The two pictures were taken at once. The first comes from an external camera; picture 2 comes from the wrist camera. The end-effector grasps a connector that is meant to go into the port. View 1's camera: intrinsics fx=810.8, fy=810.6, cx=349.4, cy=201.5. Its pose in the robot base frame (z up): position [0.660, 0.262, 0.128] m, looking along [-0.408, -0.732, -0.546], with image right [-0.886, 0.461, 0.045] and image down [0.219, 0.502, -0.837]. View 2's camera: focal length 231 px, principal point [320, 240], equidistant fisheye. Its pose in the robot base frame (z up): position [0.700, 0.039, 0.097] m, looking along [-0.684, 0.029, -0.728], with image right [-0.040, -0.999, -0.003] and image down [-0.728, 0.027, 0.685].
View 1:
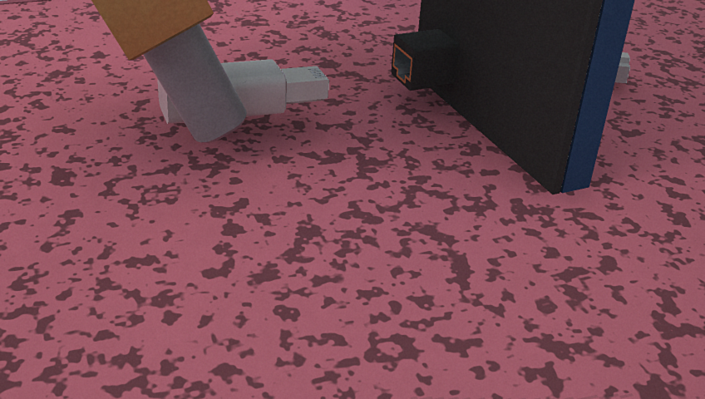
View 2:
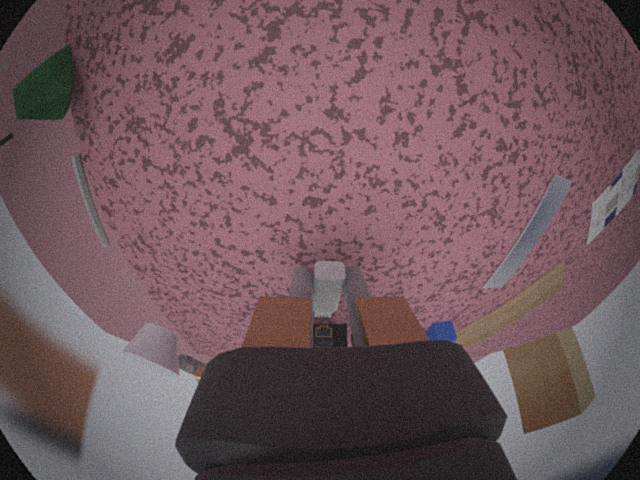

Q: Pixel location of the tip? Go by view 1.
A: [322, 81]
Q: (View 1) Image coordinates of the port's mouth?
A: [402, 62]
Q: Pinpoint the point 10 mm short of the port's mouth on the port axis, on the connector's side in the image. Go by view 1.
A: [376, 66]
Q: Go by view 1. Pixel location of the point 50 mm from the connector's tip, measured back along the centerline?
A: [169, 95]
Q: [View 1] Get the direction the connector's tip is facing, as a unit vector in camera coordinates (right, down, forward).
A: [0.93, -0.13, 0.34]
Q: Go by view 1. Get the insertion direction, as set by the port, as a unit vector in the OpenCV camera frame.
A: [0.92, -0.18, 0.35]
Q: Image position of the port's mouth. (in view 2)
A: [323, 332]
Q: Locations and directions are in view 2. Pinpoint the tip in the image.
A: [322, 313]
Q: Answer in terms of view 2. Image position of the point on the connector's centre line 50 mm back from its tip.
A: [329, 272]
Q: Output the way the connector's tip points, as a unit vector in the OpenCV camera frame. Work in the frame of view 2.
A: [-0.07, 0.70, 0.71]
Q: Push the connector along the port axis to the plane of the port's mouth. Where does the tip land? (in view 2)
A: [320, 330]
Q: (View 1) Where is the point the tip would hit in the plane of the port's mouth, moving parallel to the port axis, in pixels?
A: [405, 70]
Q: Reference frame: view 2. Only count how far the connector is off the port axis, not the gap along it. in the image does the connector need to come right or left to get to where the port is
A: right
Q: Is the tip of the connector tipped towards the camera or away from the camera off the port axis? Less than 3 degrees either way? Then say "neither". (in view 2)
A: neither
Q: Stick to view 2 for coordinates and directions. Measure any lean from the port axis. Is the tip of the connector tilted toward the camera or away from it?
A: away
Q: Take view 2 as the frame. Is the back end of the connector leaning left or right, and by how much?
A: Right, 2°
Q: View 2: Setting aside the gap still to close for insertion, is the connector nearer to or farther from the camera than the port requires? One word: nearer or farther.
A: farther
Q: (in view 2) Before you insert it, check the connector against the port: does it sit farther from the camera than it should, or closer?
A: Farther
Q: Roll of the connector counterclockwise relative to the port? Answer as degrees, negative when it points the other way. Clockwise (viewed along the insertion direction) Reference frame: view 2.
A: +1
